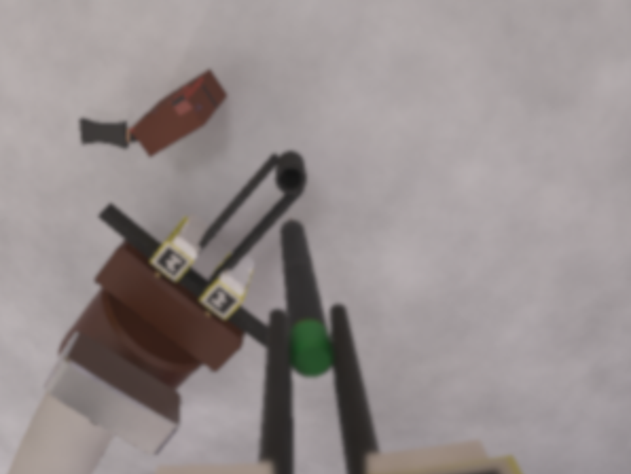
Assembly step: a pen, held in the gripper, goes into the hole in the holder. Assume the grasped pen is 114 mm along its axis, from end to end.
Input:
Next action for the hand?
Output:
Swing the pen's back end 2° to the left, pivoting on its leading end. Shift the pen 10.8 mm toward the top of the picture. Then slide it straight in.
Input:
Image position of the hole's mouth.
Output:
(290, 179)
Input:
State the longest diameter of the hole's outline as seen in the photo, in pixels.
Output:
22 px
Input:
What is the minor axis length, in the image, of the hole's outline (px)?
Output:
22 px
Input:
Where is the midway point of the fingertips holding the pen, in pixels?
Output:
(310, 347)
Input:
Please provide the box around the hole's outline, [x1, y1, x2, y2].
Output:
[279, 168, 301, 189]
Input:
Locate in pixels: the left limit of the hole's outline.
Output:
(279, 179)
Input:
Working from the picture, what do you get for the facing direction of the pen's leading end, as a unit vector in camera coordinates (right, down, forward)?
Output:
[-0.03, -0.24, 0.97]
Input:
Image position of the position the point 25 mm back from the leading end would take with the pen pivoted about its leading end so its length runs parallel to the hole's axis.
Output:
(290, 237)
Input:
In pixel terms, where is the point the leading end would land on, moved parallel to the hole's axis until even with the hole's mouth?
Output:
(290, 202)
